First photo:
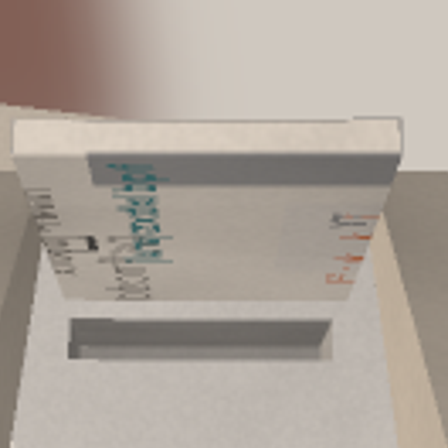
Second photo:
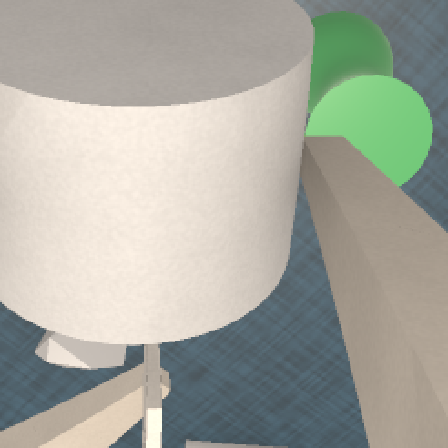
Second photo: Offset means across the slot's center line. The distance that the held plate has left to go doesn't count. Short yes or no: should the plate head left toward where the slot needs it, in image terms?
Yes

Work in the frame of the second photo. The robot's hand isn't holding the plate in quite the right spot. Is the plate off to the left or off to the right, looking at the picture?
It's off to the right.
